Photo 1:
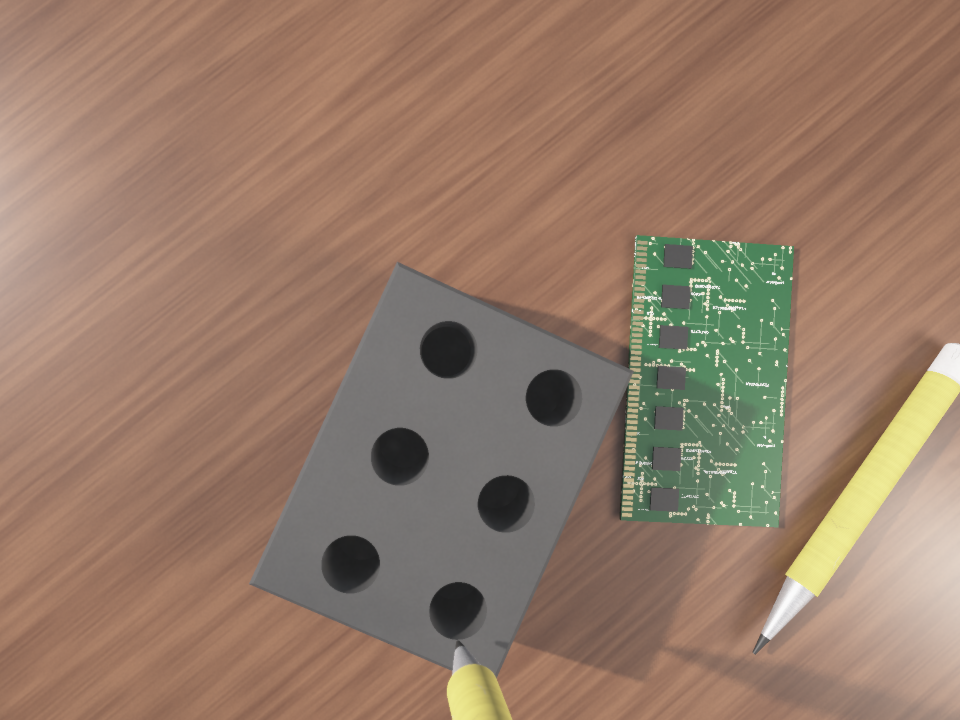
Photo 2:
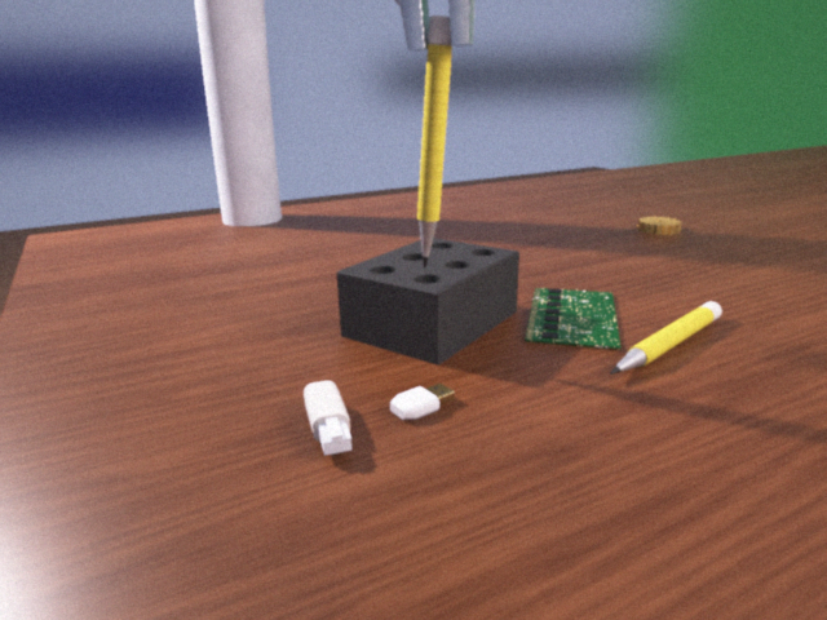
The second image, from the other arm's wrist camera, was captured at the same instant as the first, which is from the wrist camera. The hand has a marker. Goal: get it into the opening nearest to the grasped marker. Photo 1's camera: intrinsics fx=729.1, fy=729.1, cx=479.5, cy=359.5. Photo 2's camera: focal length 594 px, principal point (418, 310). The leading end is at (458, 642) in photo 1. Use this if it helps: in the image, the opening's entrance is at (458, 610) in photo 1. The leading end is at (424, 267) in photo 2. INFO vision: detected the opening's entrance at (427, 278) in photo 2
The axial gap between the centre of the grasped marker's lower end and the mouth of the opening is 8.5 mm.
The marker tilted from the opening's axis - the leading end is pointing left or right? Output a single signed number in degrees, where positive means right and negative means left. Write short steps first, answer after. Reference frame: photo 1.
Leading end at (458, 642)
30 mm back along its center line: (473, 693)
If it were straight, that would be at (463, 692)
The difference has a component of 10.5 px right
At about 4.37 px/mm, that's 10.5 / 4.37 = 2.4 mm
Its back end leans asin(2.4 / 30) = 5° that way, so its leading end points left
=> -5
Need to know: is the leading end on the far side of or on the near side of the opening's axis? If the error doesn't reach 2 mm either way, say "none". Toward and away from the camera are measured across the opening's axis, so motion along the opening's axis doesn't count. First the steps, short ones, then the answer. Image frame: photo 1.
Photo 1: leading end at (458, 642), opening at (458, 610)
Photo 2: leading end at (424, 267), opening at (427, 278)
Let g be the gap along the axis, d the offset away from photo 1's camera, and s the offset to the right in photo 1
s ≈ -0.9 mm
In photo 1 it looks 8.0 mm out along the axis: 0.33 g + 0.95 d + 0.01 s = 8.0
In photo 2 it looks 6.3 mm out along the axis: 0.95 g - 0.31 d - 0.02 s = 6.3
Solving: g = 8.4 mm, d = 5.5 mm
=> Far side
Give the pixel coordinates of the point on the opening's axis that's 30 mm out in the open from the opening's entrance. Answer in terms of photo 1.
(462, 653)
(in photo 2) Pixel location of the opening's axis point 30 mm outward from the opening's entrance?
(426, 228)
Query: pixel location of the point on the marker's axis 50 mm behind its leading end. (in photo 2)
(430, 179)
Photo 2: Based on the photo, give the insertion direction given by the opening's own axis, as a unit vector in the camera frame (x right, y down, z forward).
[0.02, 0.93, 0.36]
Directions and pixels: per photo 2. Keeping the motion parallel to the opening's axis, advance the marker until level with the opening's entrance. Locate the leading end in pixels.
(425, 282)
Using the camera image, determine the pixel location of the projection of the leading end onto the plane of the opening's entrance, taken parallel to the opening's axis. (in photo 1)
(457, 631)
